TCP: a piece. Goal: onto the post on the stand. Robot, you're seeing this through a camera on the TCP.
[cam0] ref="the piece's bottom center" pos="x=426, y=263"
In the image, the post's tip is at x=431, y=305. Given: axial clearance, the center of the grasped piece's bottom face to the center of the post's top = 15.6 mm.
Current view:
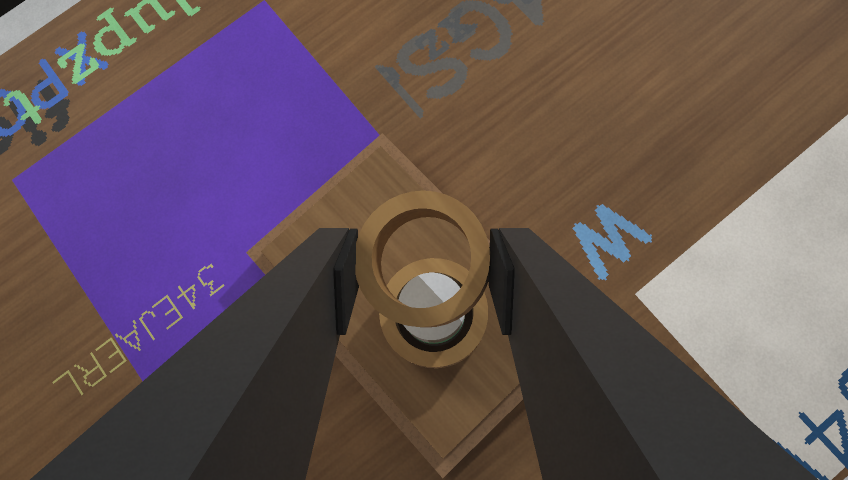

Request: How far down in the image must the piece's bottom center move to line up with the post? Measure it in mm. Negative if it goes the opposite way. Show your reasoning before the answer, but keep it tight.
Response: Bottom at x=426, y=263, post at x=431, y=305
Gap along the axis ≈ 15.6 mm
Pushed straight on, it lands at x=430, y=274
Its miss has a component of 31.1 px up in the image
Scale that way ≈ 3.8 px/mm
Offset = 31.1 / 3.8 = 8.2 mm
=> +8.2
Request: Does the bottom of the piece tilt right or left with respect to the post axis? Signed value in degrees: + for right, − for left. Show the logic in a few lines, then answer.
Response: Bottom at x=426, y=263
10 mm back along its center line: x=420, y=257
If it were straight, that would be at x=424, y=253
The difference has a component of 3.7 px left
At about 4.51 px/mm, that's 3.7 / 4.51 = 0.8 mm
Its tail end leans asin(0.8 / 10) = 5° that way, so its bottom points right
=> +5
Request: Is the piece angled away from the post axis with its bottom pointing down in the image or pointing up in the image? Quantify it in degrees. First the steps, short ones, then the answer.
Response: Bottom at x=426, y=263
10 mm back along its center line: x=420, y=257
If it were straight, that would be at x=424, y=253
The difference has a component of 3.6 px down in the image
At about 4.41 px/mm, that's 3.6 / 4.41 = 0.8 mm
Its tail end leans asin(0.8 / 10) = 5° that way, so its bottom points up in the image
=> 5° up
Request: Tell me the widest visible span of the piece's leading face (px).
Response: 128
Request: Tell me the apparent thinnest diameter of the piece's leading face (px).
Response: 125
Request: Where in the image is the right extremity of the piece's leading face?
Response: x=491, y=261
